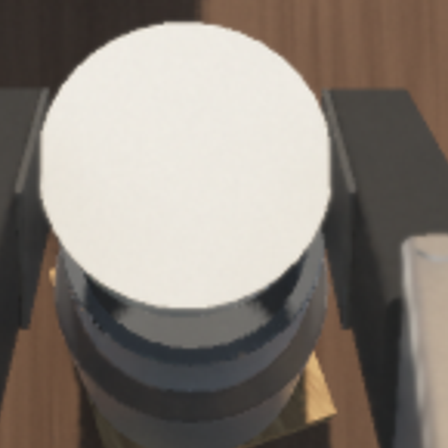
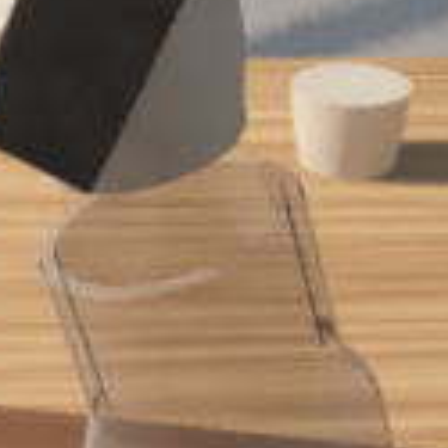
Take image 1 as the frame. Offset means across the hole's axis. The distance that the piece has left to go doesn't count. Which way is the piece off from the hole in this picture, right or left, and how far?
Left, 1.2 mm
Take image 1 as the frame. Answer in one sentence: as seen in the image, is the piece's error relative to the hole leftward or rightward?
Its error is leftward.
